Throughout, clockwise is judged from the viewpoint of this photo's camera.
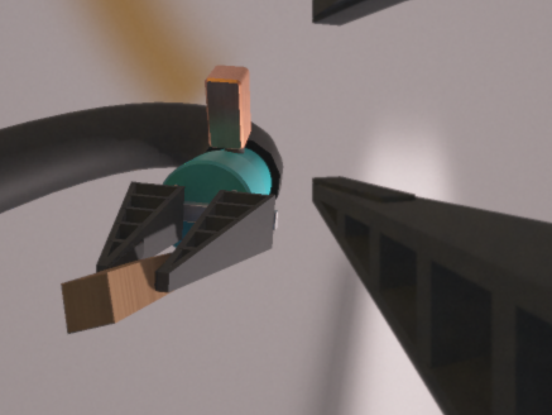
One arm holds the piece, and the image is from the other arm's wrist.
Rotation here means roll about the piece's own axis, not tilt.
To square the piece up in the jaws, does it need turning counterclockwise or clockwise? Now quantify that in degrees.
clockwise, 18 degrees
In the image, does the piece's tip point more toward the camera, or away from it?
toward
